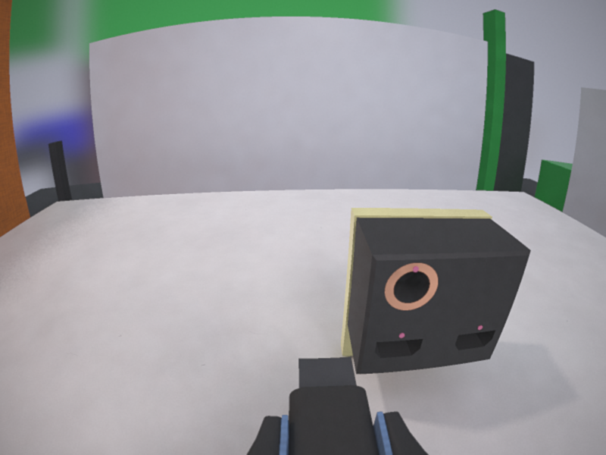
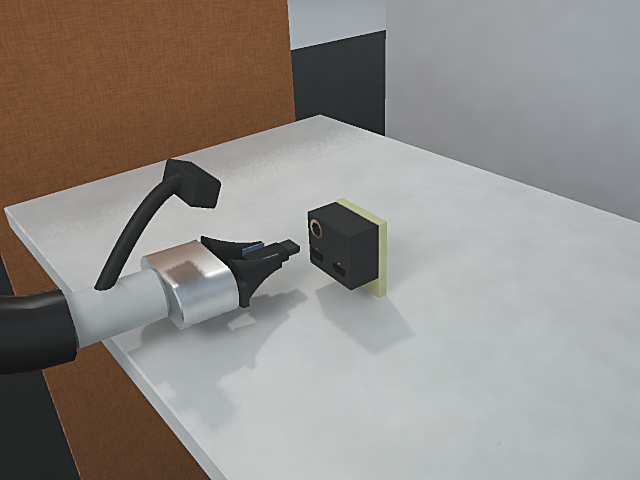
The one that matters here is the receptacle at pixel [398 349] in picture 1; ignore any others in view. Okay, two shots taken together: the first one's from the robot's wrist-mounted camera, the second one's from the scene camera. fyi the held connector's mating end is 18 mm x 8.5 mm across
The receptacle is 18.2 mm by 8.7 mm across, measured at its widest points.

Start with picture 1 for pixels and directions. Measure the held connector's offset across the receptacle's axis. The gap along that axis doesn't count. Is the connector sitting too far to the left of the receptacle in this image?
Yes
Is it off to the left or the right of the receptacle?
left
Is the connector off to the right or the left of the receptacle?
It's off to the left.
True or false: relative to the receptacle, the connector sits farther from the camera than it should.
False
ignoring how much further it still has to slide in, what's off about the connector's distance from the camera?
it's too close
